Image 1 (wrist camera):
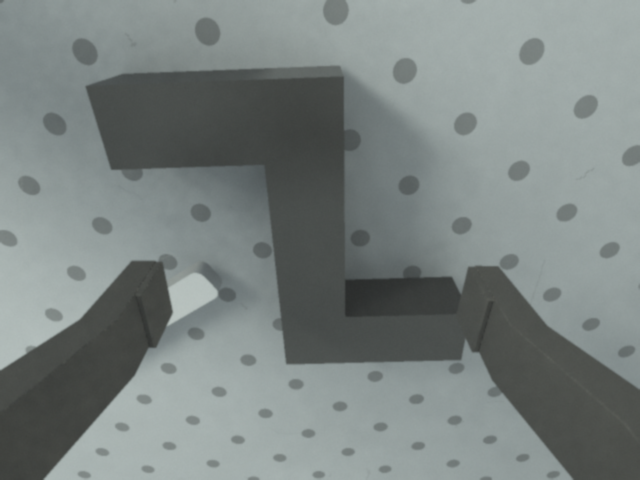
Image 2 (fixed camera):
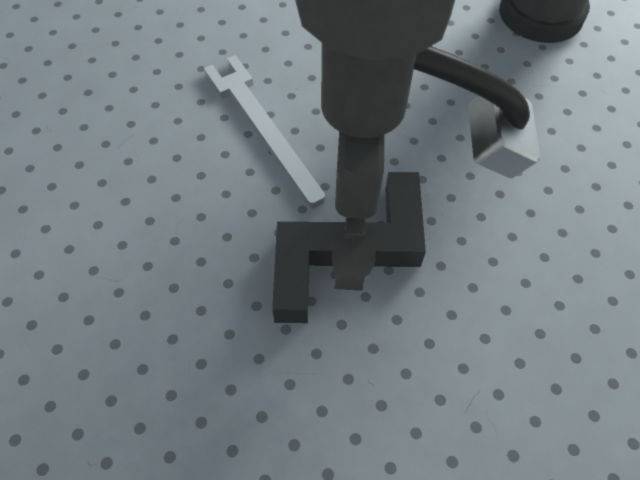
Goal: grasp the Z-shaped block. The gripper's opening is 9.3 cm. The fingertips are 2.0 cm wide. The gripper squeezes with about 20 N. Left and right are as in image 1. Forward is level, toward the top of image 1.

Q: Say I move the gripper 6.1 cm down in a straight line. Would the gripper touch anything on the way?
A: Yes
